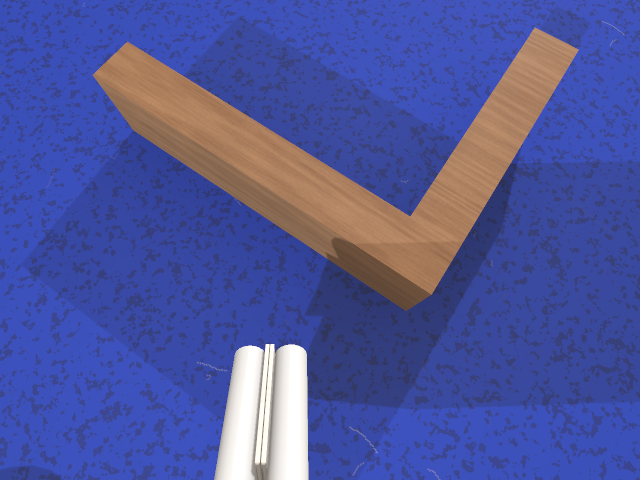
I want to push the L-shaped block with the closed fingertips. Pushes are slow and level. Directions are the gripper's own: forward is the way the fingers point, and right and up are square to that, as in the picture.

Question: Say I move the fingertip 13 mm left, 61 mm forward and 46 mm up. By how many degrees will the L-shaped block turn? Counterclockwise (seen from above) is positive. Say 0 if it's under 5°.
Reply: -15

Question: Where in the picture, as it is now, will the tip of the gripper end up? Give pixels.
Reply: [235, 131]

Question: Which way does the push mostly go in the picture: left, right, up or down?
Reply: up

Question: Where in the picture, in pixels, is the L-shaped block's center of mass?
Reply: [356, 168]

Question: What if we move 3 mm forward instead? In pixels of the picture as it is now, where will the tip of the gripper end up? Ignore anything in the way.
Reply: [272, 350]

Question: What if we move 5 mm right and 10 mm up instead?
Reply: [285, 334]
